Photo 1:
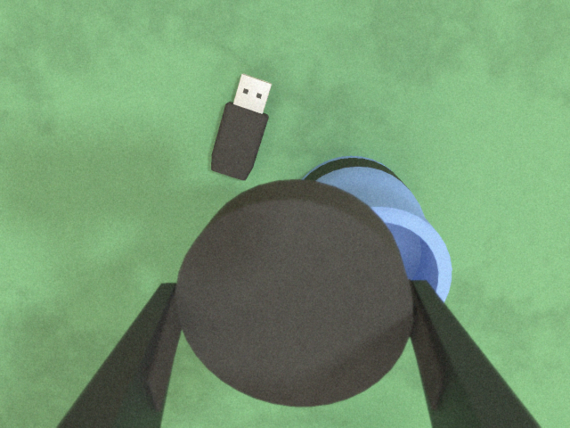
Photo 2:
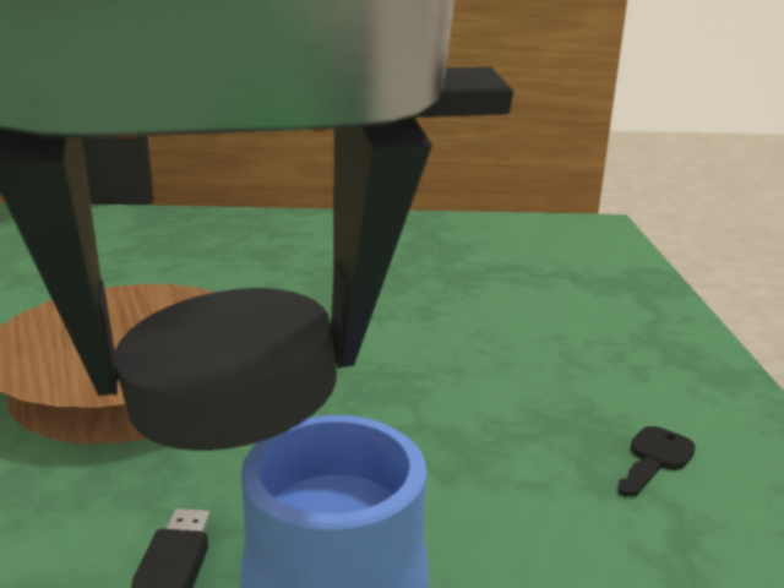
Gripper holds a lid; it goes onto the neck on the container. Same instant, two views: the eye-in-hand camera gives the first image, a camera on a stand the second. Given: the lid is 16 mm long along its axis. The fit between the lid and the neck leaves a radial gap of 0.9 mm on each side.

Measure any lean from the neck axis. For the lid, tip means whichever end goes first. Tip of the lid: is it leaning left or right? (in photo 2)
Right.
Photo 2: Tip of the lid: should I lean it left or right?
Left.
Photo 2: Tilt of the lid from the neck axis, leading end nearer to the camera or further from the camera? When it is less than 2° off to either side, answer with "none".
none
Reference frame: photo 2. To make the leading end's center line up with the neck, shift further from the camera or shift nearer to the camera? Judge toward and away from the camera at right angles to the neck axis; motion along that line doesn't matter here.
nearer
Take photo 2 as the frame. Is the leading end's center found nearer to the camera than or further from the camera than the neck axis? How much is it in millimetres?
9 mm further
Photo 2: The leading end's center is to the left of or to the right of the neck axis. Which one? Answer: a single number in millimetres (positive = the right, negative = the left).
-25
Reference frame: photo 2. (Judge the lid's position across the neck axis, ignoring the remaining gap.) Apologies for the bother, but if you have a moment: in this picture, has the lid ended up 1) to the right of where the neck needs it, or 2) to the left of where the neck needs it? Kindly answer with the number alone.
2
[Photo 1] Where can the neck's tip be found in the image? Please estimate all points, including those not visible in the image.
[373, 282]
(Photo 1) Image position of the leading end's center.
[297, 278]
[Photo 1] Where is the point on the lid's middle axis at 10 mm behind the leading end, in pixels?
[293, 299]
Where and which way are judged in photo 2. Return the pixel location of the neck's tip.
[334, 463]
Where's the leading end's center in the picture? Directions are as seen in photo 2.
[234, 387]
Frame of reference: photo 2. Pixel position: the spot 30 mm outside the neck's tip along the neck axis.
[333, 362]
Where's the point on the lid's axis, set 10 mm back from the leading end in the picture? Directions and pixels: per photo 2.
[227, 354]
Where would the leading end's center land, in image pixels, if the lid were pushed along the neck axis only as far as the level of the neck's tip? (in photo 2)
[238, 450]
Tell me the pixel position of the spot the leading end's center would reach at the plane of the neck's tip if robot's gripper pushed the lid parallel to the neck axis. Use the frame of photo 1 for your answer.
[296, 247]
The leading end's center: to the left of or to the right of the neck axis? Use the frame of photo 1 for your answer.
left
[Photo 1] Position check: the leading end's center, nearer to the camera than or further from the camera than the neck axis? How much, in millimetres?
17 mm nearer
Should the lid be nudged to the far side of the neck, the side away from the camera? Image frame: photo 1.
Yes
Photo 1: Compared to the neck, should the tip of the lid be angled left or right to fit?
Left.
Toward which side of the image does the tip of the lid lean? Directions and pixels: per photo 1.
Right
